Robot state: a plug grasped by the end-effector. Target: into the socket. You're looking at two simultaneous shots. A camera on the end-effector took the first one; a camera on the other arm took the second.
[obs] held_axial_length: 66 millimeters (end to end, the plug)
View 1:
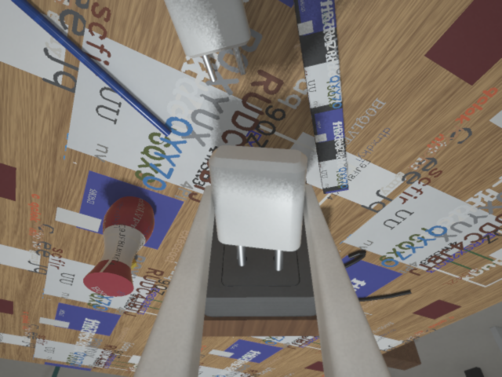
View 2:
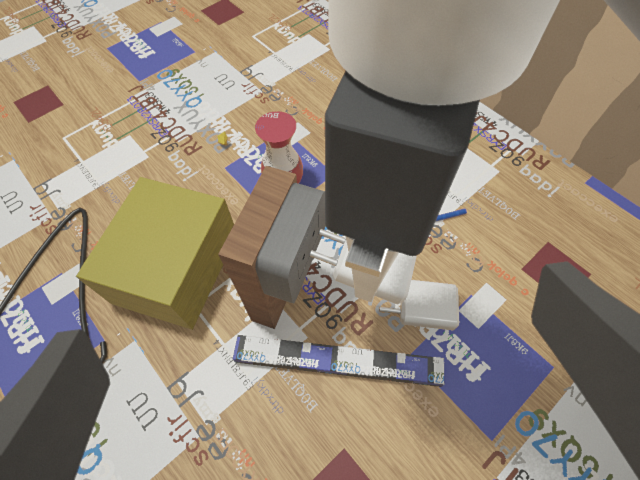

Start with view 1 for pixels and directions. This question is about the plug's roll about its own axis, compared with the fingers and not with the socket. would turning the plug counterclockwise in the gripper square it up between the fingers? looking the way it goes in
yes
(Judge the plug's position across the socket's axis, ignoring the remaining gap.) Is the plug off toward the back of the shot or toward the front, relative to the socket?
Toward the front
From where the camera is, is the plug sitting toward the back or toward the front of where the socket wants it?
front
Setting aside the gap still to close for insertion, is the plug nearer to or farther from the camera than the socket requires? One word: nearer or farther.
nearer
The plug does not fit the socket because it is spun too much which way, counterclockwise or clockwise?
clockwise
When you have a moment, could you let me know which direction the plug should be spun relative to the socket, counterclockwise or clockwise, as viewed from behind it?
Counterclockwise
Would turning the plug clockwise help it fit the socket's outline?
No.
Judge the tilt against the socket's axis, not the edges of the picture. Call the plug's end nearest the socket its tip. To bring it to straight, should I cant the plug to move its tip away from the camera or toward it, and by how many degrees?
Tip away from the camera, 9°
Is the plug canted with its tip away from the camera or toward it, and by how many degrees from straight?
Tip toward the camera, 9°
